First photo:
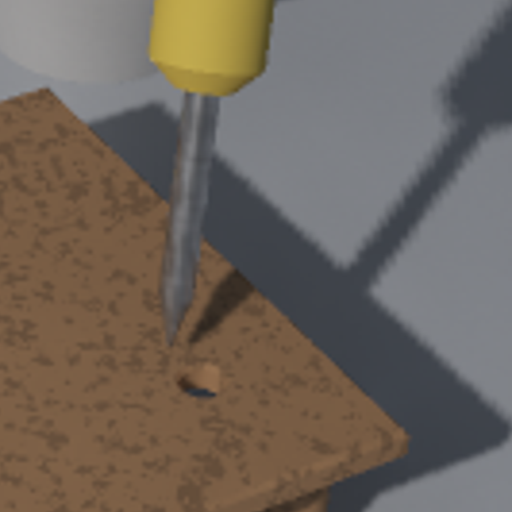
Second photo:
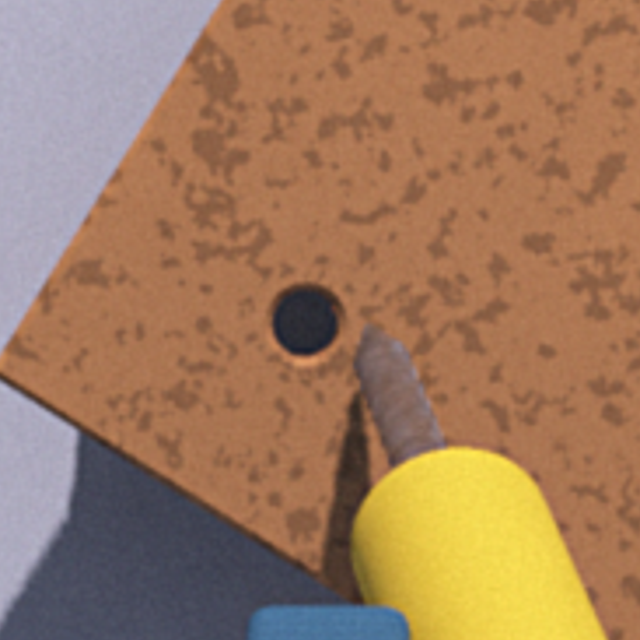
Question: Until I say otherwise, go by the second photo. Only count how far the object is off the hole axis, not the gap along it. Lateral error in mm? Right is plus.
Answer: 2.8 mm
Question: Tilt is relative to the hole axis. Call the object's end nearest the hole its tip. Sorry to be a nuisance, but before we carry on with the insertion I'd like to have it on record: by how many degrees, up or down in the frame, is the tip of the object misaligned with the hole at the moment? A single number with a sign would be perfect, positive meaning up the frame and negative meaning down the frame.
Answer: +24°
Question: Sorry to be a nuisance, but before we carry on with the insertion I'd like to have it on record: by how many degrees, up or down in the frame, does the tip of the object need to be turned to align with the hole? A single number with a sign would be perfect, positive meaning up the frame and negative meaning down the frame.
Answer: -24°
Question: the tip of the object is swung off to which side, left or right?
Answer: left
